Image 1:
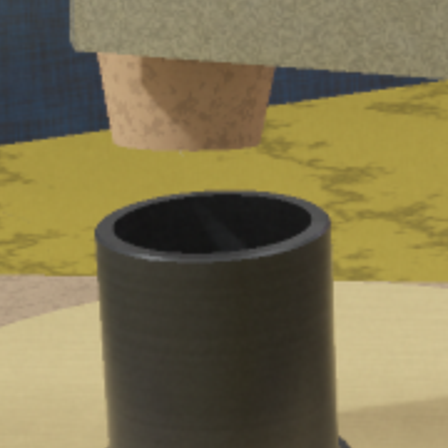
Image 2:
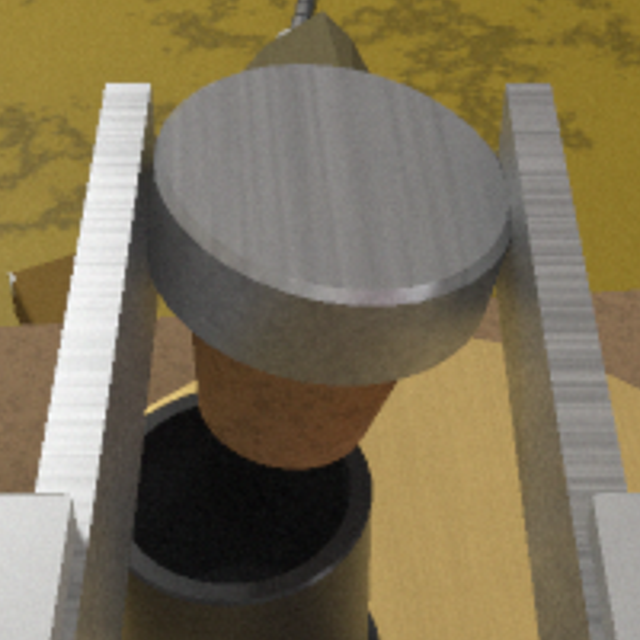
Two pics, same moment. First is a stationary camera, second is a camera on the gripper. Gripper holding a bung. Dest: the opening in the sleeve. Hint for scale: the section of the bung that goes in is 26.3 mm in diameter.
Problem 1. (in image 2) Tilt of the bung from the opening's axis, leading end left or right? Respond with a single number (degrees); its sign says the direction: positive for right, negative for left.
-10

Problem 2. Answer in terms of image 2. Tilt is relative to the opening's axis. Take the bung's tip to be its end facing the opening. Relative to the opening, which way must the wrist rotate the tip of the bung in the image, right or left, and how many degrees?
Right, 10 degrees

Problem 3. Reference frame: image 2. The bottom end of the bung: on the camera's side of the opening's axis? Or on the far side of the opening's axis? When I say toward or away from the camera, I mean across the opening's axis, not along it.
Far side

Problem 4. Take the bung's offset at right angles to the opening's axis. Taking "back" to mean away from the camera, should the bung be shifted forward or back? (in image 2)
forward
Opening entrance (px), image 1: (212, 223)
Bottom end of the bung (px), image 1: (186, 142)
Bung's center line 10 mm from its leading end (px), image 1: (187, 70)
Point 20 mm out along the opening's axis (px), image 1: (205, 80)
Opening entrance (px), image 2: (234, 486)
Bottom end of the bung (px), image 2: (284, 398)
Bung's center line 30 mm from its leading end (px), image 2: (330, 203)
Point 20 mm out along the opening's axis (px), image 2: (227, 367)
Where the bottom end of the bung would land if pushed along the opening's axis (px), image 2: (286, 453)
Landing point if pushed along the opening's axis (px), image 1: (190, 209)

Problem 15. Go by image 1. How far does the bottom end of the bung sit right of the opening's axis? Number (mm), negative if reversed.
-2.9

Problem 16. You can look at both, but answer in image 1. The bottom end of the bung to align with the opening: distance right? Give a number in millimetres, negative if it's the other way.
+2.9

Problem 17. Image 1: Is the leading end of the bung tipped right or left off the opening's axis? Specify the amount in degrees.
Left, 3 degrees

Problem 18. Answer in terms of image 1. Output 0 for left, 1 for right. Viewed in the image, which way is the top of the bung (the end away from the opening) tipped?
1
